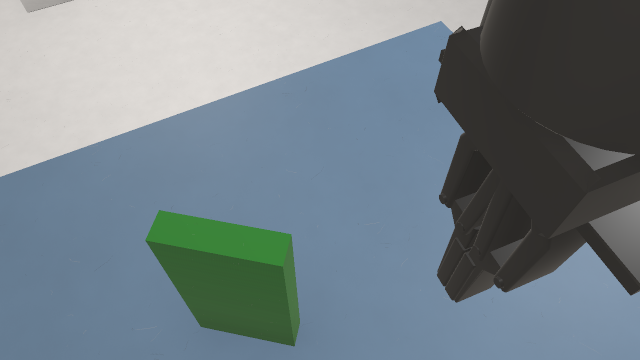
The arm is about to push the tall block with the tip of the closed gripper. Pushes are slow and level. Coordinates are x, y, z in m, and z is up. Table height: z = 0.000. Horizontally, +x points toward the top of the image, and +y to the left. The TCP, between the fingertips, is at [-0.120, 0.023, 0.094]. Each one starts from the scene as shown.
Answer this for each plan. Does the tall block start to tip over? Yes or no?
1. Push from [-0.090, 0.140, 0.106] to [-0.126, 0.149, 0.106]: Yes
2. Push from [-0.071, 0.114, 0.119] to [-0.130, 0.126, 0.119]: Yes
